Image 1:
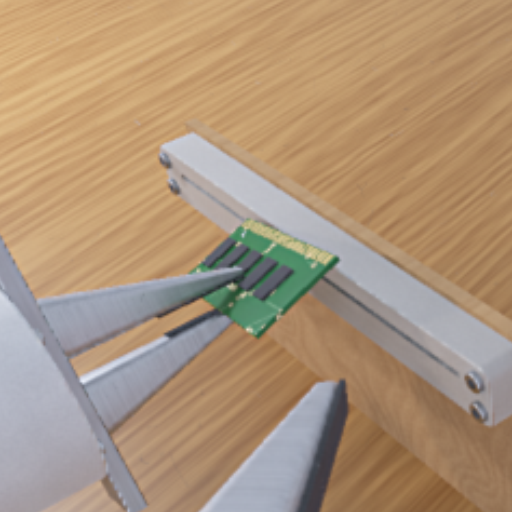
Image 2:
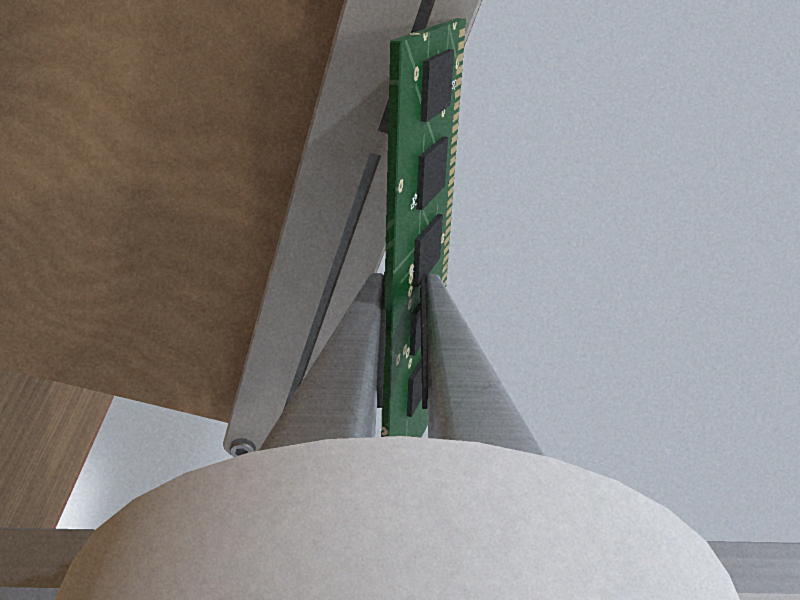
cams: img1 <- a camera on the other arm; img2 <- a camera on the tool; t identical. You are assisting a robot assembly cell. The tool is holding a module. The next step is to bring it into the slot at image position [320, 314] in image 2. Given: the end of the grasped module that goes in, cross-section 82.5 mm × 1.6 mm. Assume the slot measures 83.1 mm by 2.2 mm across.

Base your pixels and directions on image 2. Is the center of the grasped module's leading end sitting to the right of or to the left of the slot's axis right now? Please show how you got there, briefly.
Leading end at (446, 241), slot at (320, 314)
Gap along the axis ≈ 6.9 mm
Pushed straight in, it lands at (444, 224)
Its miss has a component of 116.9 px right
Scale that way ≈ 4.56 px/mm
Offset = 116.9 / 4.56 = 25.6 mm
Answer: Right
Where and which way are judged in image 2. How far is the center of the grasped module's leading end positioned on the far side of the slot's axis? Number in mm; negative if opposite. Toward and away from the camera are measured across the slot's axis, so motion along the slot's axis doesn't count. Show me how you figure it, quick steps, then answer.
Image 2: leading end at (446, 241), slot at (320, 314)
Image 1: leading end at (290, 236), slot at (376, 315)
Let g be the gap along the axis, d the offset away from image 2's camera, and s the offset to the right in image 2
s ≈ 25.6 mm
In image 2 it looks -18.9 mm out along the axis: 0.61 g + 0.79 d - 0.11 s = -18.9
In image 1 it looks 11.4 mm out along the axis: 0.92 g - 0.35 d - 0.16 s = 11.4
Solving: g = 7.0 mm, d = -25.8 mm
Answer: -25.8
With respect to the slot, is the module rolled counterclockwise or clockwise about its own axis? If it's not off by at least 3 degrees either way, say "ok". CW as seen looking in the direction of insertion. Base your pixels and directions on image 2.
Counterclockwise
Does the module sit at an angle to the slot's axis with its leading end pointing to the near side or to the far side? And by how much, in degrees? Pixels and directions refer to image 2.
6 degrees to the far side
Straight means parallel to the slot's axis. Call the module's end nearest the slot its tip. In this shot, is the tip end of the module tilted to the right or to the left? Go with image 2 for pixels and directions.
It's tilted to the right.
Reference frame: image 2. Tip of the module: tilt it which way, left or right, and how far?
20° to the left
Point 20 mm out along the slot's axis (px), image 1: (322, 344)
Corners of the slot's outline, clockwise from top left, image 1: (305, 262), (455, 370), (456, 376), (307, 268)
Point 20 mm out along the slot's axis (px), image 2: (309, 372)
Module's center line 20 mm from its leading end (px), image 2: (413, 283)
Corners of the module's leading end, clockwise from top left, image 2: (456, 29), (465, 30), (438, 399), (431, 398)
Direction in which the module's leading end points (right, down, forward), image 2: [0.34, -0.44, 0.83]
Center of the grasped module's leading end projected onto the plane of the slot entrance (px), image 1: (308, 227)
